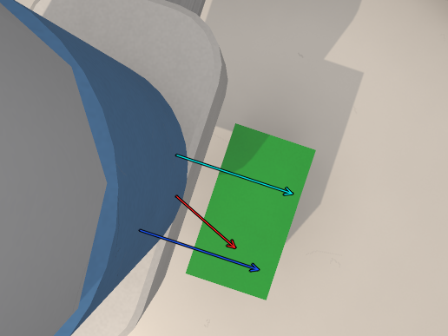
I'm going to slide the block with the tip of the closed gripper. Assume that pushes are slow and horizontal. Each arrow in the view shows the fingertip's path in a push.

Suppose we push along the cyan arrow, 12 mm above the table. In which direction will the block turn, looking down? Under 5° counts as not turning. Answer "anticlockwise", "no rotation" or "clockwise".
clockwise
